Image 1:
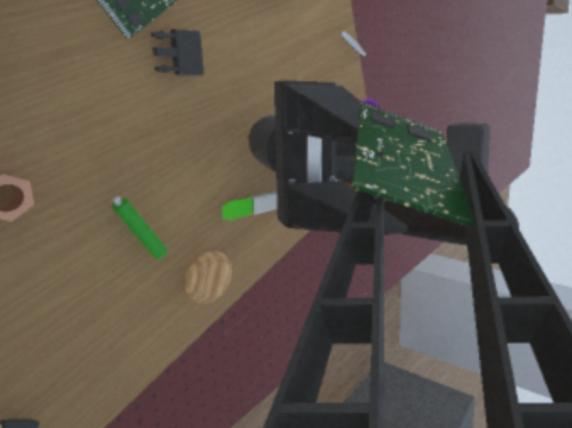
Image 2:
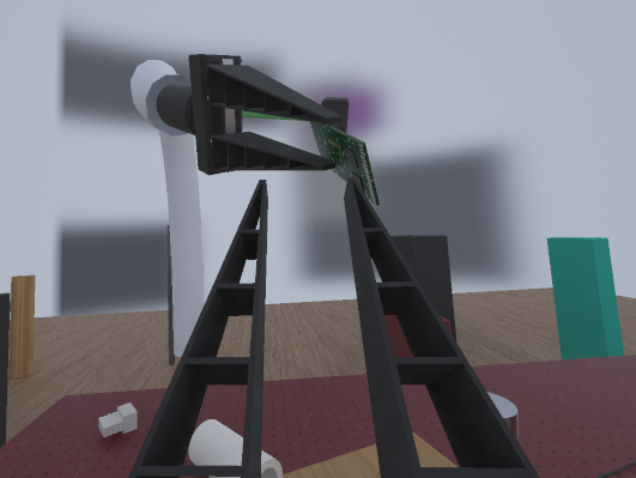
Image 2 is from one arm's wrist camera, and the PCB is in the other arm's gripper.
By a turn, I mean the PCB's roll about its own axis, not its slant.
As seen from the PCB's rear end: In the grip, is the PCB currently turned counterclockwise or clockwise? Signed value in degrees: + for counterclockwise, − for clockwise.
-23

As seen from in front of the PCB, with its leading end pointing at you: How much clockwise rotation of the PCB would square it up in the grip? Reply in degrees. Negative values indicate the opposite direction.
23

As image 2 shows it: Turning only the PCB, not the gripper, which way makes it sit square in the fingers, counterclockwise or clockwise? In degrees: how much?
Clockwise, 23 deg

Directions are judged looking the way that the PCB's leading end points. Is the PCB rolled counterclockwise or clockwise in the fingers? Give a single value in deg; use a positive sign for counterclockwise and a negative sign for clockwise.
-23
